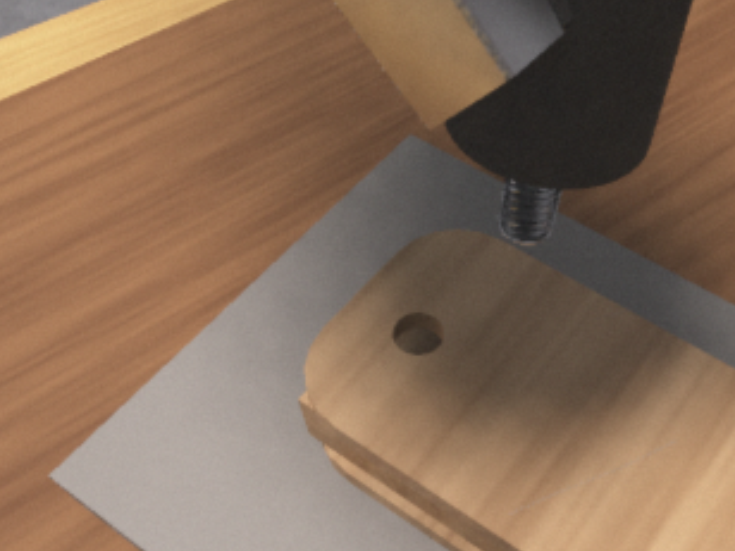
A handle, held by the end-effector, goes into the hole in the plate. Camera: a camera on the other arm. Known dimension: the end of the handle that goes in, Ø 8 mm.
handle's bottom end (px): (524, 226)
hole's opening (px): (418, 333)
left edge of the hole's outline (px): (392, 332)
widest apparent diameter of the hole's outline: 51 px
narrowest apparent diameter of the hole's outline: 42 px
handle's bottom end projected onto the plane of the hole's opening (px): (509, 328)
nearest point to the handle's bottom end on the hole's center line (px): (415, 232)
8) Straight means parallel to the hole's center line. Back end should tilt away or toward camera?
toward
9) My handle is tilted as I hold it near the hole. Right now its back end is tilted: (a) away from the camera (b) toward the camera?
a
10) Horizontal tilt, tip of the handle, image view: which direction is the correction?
Right
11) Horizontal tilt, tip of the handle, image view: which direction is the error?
Left
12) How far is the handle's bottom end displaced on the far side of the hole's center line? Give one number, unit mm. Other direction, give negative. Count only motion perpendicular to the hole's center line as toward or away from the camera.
2.2
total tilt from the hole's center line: 6 degrees
